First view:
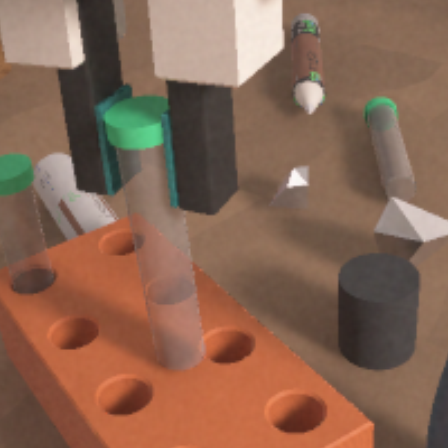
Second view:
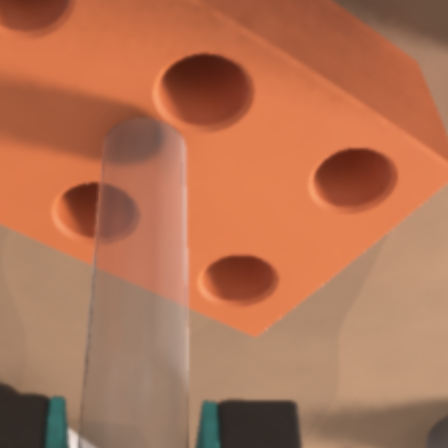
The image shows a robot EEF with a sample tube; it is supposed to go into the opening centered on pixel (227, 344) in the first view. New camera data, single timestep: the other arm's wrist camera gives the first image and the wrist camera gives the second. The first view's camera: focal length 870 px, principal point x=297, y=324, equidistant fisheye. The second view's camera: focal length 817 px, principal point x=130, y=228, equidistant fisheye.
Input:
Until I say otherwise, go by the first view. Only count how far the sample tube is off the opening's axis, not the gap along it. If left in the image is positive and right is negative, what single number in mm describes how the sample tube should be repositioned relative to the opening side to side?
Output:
-14.0 mm
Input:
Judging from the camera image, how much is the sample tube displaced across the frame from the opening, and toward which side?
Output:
14.0 mm toward the left
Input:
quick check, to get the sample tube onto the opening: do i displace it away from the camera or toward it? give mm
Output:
away from the camera, 4.0 mm
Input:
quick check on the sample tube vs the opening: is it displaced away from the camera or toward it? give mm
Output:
toward the camera, 4.0 mm
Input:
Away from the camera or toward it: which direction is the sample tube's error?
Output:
Toward the camera.
